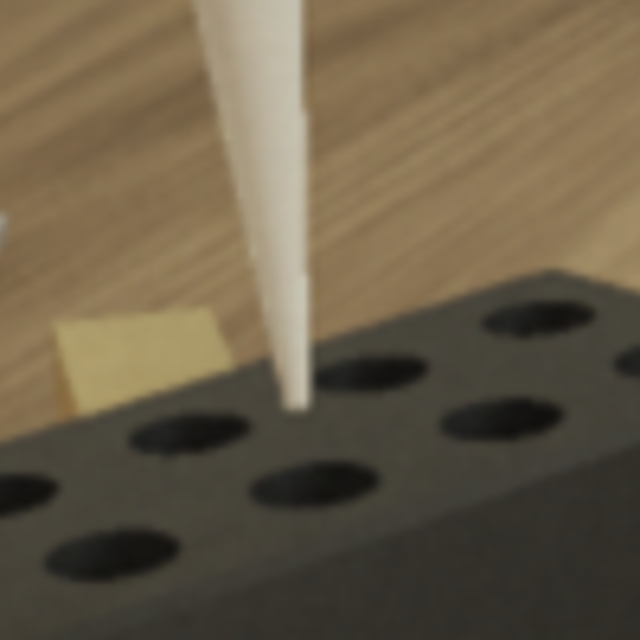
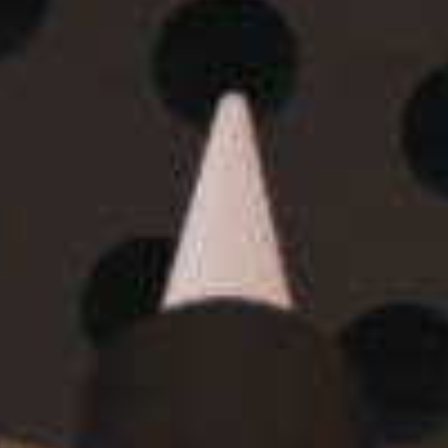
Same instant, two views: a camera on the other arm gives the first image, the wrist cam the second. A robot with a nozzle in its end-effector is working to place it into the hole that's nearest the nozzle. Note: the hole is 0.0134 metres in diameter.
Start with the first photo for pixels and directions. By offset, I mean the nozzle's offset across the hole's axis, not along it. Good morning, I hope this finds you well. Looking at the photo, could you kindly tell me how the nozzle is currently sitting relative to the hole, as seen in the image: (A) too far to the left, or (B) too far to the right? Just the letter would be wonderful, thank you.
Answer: A
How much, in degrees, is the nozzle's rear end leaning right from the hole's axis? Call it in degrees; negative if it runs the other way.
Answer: 0.0
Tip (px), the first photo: (296, 404)
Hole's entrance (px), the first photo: (314, 485)
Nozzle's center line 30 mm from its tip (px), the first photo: (260, 108)
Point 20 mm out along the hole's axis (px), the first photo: (291, 293)
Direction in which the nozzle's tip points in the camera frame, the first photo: [0.12, 0.95, 0.27]
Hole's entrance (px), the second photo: (225, 63)
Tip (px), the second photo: (233, 107)
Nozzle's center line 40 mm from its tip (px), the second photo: (225, 372)
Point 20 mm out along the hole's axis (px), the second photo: (221, 162)
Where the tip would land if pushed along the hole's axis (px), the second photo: (234, 67)
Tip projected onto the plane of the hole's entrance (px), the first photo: (306, 487)
